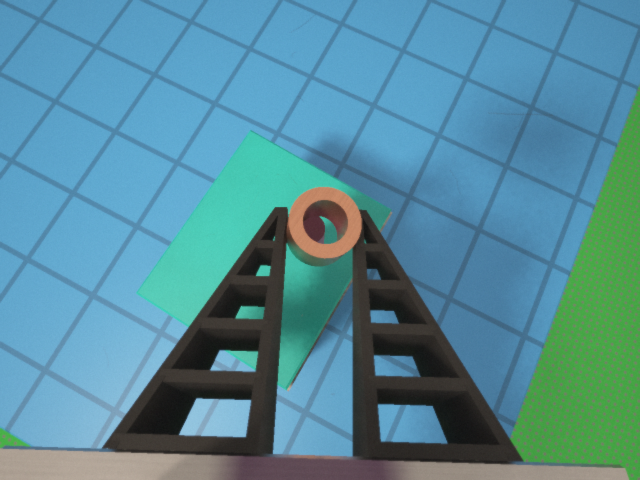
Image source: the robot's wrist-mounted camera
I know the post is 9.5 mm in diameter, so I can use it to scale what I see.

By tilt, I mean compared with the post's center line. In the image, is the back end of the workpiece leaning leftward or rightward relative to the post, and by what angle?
Rightward, 7°
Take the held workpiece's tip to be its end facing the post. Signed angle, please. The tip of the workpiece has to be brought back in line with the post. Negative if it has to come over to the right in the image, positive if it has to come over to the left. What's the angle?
-7°
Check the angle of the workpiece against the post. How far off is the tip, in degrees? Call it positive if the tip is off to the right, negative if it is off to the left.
-7°
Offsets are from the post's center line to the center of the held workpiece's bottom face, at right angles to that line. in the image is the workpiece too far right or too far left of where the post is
too far right
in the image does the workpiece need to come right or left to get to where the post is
left
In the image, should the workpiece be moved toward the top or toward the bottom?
Top
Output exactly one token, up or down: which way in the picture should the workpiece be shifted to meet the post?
up
